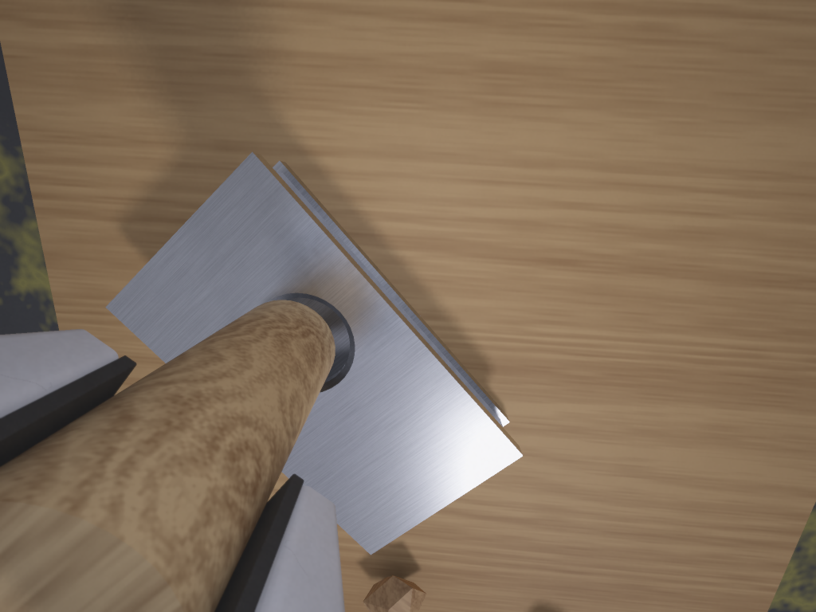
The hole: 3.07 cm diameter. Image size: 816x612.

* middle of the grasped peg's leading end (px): [285, 348]
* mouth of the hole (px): [301, 345]
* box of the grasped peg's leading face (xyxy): [236, 300, 334, 392]
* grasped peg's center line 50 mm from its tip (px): [198, 446]
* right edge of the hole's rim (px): [348, 346]
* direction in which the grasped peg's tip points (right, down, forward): [0.00, -0.25, 0.97]
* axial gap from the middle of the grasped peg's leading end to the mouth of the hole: 5.1 mm
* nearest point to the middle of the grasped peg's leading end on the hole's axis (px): [296, 351]
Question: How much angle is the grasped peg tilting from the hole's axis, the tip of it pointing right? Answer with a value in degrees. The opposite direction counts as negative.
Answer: -3
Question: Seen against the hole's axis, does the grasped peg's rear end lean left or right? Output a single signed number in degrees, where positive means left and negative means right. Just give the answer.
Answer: -3
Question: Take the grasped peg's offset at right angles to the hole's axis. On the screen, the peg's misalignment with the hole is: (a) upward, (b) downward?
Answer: (a) upward
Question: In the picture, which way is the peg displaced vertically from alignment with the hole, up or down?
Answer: Up
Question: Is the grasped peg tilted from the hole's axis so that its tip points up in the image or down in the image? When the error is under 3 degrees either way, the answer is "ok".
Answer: ok
